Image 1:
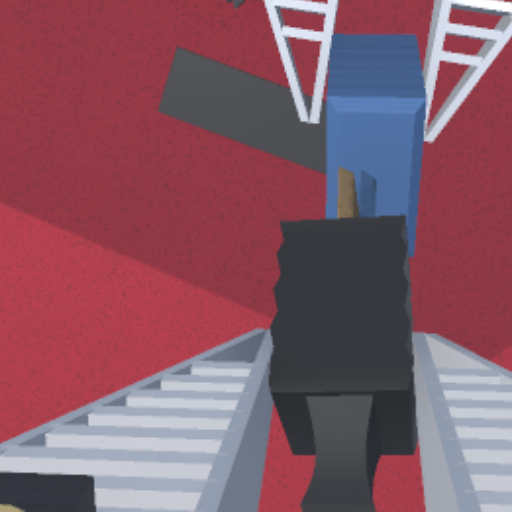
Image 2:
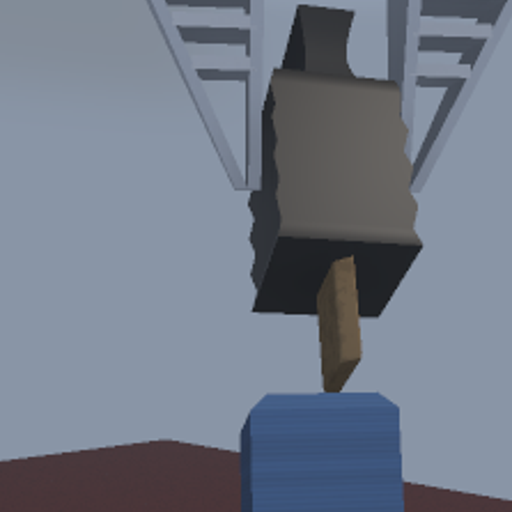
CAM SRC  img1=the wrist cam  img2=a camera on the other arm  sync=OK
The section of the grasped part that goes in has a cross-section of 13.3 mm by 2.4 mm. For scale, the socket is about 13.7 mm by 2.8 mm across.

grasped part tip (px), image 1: (349, 192)
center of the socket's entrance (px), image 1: (367, 203)
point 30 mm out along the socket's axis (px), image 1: (370, 321)
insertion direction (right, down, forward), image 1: [0.06, -0.52, 0.85]
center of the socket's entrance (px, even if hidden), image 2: (312, 409)
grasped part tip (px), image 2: (340, 377)
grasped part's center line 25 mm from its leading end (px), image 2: (327, 212)
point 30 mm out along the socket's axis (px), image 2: (305, 192)
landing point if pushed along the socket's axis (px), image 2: (341, 405)
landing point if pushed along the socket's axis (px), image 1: (349, 180)

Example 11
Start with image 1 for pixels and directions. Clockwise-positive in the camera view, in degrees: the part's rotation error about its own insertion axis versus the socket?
-7°

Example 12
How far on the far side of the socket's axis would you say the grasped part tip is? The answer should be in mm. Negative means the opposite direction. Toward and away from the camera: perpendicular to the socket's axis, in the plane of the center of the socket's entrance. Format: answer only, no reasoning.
-5

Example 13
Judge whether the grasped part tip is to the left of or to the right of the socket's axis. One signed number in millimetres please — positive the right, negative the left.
-3

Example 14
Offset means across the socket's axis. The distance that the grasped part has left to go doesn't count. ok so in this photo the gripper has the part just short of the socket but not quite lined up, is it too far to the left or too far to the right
too far to the left

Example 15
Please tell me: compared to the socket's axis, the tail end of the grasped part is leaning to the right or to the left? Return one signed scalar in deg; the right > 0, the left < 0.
-1

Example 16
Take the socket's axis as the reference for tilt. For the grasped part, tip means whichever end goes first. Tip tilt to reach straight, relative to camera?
15° away from the camera.

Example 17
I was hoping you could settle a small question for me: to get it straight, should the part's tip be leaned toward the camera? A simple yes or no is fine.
No
